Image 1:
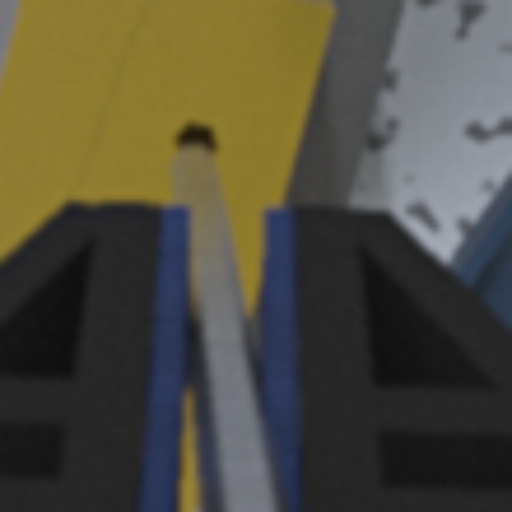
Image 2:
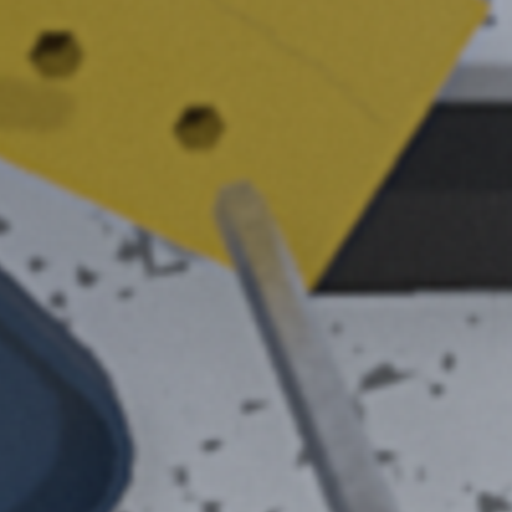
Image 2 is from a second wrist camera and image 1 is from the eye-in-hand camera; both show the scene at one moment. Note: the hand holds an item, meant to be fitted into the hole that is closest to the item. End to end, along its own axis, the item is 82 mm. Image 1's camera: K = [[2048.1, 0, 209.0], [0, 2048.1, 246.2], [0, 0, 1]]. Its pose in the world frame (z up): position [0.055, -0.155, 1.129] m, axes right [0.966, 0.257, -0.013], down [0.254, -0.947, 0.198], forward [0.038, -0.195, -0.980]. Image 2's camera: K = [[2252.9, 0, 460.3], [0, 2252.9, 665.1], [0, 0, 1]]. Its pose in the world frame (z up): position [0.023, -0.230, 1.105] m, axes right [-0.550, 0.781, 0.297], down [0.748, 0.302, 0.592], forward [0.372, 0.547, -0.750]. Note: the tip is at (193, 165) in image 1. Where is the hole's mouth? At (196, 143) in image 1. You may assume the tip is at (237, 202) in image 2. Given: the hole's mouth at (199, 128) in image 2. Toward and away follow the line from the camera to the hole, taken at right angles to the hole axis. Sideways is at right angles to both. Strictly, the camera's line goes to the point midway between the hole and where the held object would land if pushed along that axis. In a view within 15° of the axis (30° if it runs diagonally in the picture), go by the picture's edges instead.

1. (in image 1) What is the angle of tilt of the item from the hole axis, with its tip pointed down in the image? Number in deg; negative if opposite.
-1

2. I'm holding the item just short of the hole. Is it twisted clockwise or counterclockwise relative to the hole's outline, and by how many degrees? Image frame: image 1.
Counterclockwise, 14 degrees.

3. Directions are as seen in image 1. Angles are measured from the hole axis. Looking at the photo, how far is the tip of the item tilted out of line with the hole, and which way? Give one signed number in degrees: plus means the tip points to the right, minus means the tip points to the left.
-3°
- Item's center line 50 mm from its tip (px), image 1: (221, 358)
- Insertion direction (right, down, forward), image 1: [0.01, -0.20, 0.98]
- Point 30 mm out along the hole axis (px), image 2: (324, 374)
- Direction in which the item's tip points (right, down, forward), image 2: [-0.27, -0.63, 0.73]
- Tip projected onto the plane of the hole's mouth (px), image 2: (199, 128)
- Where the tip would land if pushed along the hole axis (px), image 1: (196, 143)

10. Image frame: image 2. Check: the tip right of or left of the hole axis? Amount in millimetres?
0.0 mm
